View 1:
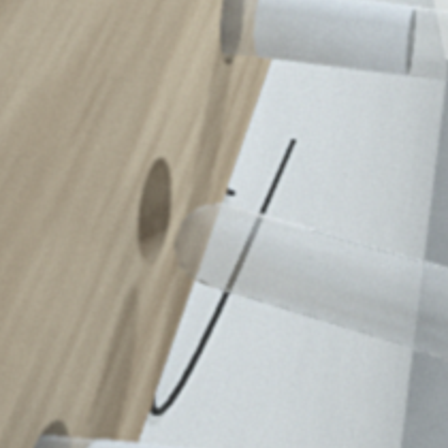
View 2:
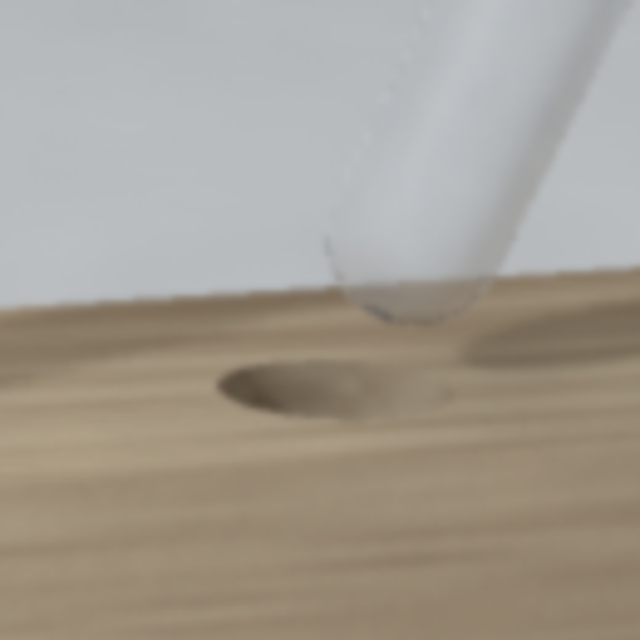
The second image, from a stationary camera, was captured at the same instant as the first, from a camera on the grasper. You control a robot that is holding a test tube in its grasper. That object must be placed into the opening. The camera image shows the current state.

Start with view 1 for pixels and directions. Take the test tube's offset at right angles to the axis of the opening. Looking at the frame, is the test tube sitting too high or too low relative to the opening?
Too low

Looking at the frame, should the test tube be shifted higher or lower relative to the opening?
Higher

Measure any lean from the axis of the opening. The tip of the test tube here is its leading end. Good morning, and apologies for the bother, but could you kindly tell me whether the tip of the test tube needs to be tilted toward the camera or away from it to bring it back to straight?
Toward

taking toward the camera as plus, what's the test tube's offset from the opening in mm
+1 mm

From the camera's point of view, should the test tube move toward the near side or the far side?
Toward the far side.

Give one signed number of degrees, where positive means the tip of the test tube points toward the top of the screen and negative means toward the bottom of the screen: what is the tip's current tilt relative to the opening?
9

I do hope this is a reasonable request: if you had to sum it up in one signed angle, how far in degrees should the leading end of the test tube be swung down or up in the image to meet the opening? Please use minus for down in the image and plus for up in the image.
-9°
